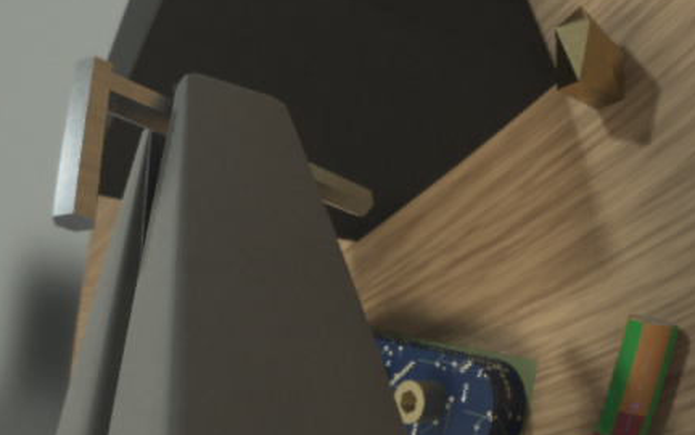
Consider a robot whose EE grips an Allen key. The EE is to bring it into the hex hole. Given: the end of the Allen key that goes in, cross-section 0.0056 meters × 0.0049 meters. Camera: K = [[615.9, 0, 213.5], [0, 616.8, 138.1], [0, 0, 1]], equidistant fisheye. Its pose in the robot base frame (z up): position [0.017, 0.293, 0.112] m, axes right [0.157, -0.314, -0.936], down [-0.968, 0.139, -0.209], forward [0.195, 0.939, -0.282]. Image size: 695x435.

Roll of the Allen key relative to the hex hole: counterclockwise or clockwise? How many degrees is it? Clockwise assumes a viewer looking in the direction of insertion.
21 degrees counterclockwise
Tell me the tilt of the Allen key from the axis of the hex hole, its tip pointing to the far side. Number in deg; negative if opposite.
12
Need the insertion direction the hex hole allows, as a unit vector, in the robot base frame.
[0.00, 0.11, -0.99]
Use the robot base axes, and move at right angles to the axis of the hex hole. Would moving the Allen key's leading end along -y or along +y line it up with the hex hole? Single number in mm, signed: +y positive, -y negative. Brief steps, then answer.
Move toward the bottom of the picture ≈ 39.9 mm, along [-1.00, -0.06, -0.01]
Move to the far side ≈ 16.0 mm, along [-0.06, 0.99, 0.11]
y: 39.9 × -0.06 + 16.0 × 0.99 = 13.4 mm
Answer: 13.4
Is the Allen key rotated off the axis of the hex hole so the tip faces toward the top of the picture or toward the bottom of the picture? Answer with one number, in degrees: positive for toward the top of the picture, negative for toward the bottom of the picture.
-5
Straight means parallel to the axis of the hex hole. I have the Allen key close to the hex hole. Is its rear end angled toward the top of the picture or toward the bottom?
Top
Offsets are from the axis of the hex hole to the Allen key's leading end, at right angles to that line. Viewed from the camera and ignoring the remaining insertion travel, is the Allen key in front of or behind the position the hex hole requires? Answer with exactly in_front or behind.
in_front
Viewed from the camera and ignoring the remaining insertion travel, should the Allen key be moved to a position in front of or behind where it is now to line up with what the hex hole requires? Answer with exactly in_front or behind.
behind
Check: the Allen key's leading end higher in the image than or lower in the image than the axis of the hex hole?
higher
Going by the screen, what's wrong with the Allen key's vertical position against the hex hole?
It's high
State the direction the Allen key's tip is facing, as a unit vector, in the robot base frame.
[-0.10, 0.31, -0.95]
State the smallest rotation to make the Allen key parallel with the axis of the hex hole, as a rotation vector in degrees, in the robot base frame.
[-11, -6, -1]
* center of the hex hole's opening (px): (408, 402)
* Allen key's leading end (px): (363, 203)
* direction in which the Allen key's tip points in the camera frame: [0.77, 0.34, 0.54]
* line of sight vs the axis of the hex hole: 46 degrees
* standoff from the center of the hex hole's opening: 32.5 mm
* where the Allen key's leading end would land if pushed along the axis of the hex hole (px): (477, 227)
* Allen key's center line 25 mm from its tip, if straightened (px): (244, 176)
